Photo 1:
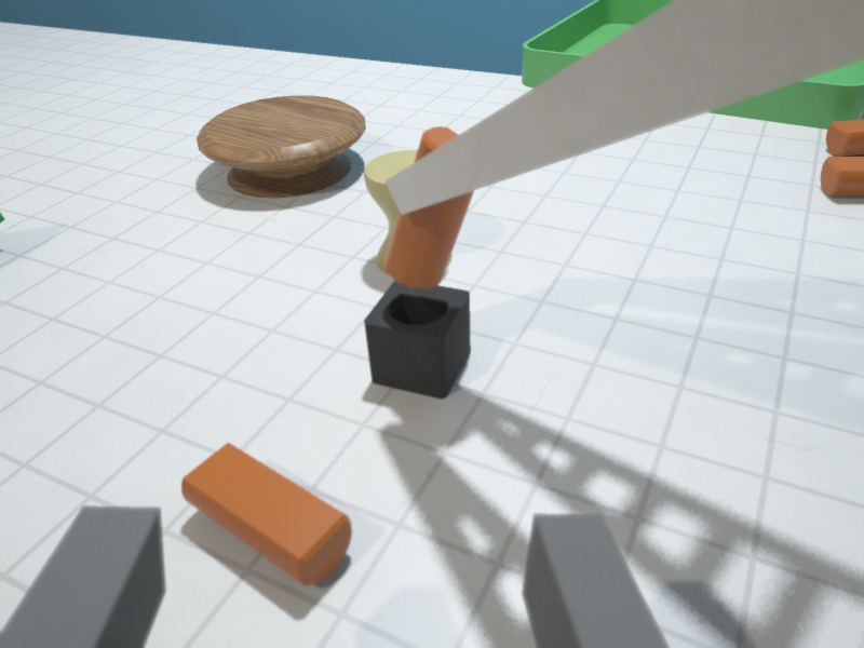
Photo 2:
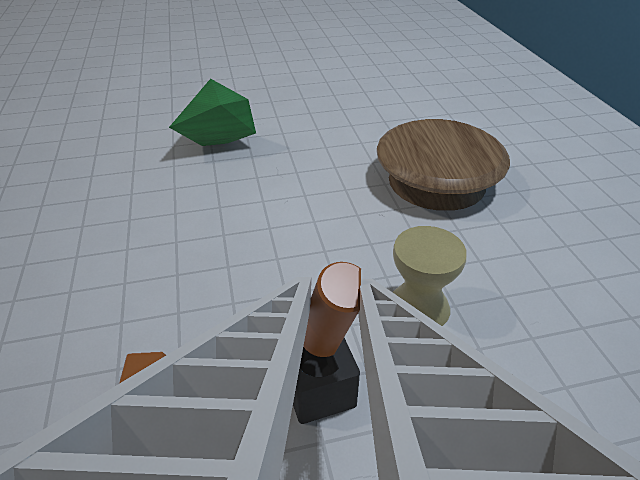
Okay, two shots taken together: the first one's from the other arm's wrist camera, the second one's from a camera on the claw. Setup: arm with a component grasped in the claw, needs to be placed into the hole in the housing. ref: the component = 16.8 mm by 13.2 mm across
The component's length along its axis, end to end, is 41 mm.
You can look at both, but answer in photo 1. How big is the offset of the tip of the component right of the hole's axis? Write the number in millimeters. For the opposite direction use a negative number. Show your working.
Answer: Tip at [412, 272], hole at [418, 306]
Gap along the axis ≈ 10.5 mm
Pushed straight in, it lands at [415, 303]
Its miss has a component of 2.7 px left
Scale that way ≈ 3.48 px/mm
Offset = 2.7 / 3.48 = 0.8 mm
=> -0.8
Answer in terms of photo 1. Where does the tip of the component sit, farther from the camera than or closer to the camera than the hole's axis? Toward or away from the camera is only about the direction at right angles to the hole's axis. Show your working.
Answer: Photo 1: tip at [412, 272], hole at [418, 306]
Photo 2: tip at [321, 335], hole at [319, 356]
Let g be the gap along the axis, d the offset away from photo 1's camera, and s the offset to the right in photo 1
s ≈ -0.8 mm
In photo 1 it looks 9.7 mm out along the axis: 0.82 g + 0.57 d = 9.7
In photo 2 it looks 0.8 mm across the axis (right is positive): 0.73 d + 0.68 s = 0.8
Solving: g = 10.5 mm, d = 1.8 mm
=> Farther
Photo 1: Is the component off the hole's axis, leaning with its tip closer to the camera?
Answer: No
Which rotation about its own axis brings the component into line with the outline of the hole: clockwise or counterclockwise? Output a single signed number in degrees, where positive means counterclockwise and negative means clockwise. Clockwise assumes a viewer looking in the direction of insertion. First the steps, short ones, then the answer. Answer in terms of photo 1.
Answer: Across its tip, its midline runs from [394, 257] to [431, 287]
Matched to the hole, that would run from [389, 261] to [436, 283]
So it's rolled about 21° clockwise
=> 21
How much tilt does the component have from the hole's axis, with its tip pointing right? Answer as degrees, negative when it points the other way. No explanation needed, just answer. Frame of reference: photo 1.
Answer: -19
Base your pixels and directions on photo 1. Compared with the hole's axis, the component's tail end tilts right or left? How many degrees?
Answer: Right, 19°
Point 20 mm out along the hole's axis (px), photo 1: [413, 245]
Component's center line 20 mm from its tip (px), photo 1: [432, 212]
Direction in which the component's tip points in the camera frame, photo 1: [-0.28, 0.75, 0.60]
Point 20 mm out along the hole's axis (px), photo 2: [319, 322]
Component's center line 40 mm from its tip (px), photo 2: [345, 285]
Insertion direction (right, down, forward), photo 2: [0.00, 0.75, 0.66]
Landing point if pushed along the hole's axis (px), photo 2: [321, 352]
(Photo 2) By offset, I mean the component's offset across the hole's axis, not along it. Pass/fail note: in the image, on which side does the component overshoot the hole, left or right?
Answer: Right
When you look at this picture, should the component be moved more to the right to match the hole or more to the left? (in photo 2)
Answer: left
